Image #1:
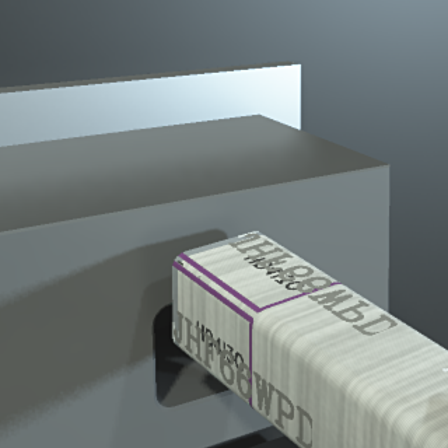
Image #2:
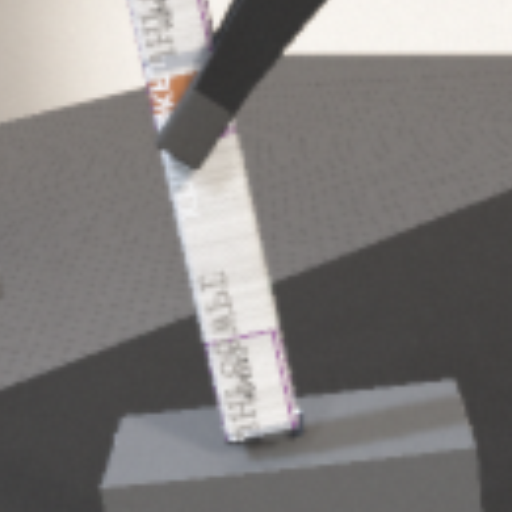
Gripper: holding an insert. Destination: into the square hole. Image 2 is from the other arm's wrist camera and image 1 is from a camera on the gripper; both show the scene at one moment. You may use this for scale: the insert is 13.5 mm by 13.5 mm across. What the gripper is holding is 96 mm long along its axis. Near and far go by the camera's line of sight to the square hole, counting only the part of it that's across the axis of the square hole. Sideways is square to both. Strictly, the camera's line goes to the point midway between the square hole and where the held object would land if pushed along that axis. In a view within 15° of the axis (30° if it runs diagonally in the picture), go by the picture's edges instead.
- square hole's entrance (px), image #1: [208, 348]
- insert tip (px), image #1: [219, 288]
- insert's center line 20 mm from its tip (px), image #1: [308, 352]
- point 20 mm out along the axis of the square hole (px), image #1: [279, 403]
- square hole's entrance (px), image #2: [265, 426]
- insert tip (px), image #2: [262, 425]
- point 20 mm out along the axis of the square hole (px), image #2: [252, 327]
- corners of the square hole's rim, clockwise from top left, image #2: [229, 417], [303, 409], [303, 436], [226, 445]
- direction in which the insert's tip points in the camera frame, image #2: [0.22, 0.97, 0.12]
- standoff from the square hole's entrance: 4 mm
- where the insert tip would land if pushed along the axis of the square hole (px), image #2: [265, 446]
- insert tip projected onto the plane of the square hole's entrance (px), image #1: [206, 278]

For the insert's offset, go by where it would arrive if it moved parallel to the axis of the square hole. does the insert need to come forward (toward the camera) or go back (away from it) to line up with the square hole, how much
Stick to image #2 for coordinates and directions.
back, 10 mm

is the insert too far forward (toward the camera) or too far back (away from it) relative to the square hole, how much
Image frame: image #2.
too far forward, 10 mm

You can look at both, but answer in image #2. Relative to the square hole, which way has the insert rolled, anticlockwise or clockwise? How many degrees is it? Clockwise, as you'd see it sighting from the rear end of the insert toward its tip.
anticlockwise, 2 deg

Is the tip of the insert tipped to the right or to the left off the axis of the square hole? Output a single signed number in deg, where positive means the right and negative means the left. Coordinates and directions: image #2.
5

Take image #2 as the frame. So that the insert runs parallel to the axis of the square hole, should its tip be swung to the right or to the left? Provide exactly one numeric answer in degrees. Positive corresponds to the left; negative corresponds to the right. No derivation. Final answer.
5

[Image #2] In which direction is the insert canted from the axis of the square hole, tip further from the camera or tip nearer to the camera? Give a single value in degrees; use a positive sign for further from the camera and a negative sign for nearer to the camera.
-7

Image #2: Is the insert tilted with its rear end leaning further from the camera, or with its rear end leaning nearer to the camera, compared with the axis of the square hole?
further

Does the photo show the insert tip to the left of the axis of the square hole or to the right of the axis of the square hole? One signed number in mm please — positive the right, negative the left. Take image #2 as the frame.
0
